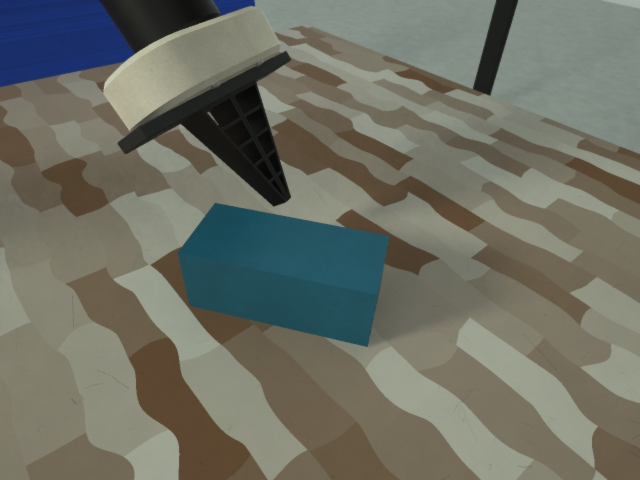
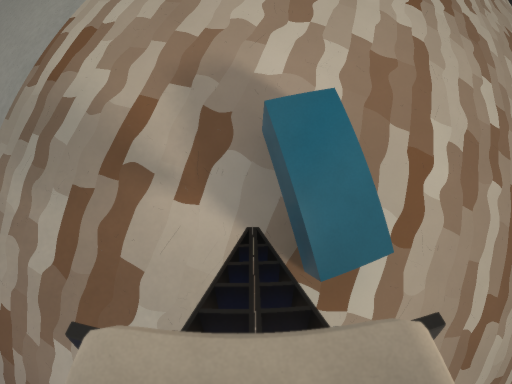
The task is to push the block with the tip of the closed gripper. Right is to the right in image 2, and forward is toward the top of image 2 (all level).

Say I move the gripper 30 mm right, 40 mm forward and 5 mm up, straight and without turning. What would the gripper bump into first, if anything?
The block

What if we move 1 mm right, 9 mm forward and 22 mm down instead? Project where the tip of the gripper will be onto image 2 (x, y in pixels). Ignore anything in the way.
(255, 220)

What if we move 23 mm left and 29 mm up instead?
(188, 233)

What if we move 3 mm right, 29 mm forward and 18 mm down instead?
(257, 183)

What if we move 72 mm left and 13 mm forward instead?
(117, 207)

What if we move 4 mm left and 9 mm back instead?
(244, 253)

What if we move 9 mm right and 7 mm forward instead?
(272, 221)
